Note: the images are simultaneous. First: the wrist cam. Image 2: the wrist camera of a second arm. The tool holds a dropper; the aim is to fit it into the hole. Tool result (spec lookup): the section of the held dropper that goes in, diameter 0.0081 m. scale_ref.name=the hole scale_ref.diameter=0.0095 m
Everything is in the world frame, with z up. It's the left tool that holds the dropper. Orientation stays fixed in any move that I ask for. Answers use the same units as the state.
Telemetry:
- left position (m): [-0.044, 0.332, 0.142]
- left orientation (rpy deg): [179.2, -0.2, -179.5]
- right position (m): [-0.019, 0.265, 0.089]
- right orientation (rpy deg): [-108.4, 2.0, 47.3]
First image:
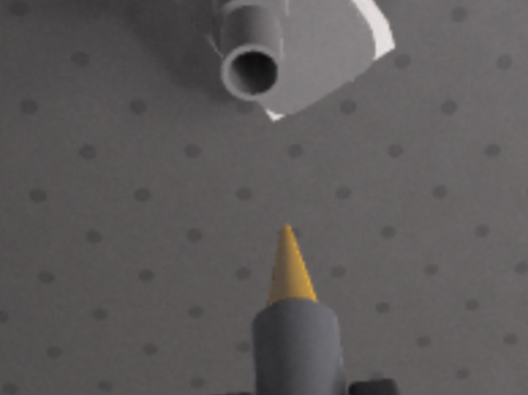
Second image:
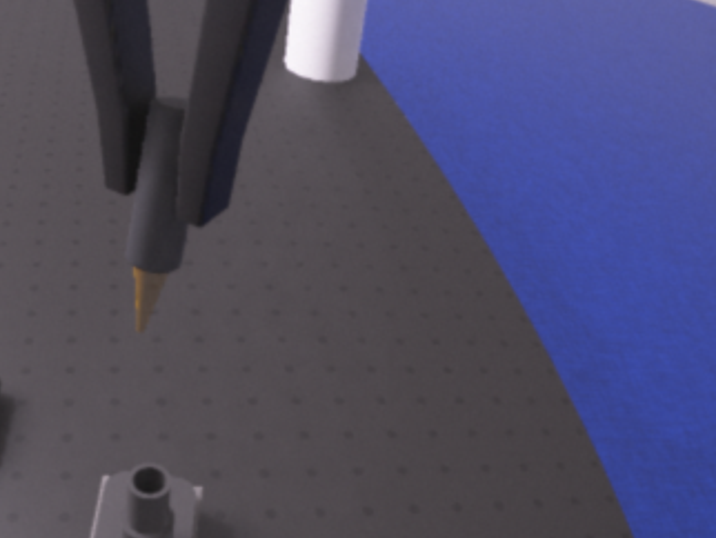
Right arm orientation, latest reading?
[-108.4, 2.0, 47.3]

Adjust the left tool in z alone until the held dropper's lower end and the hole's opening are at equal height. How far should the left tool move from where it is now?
[0.000, 0.000, -0.054]
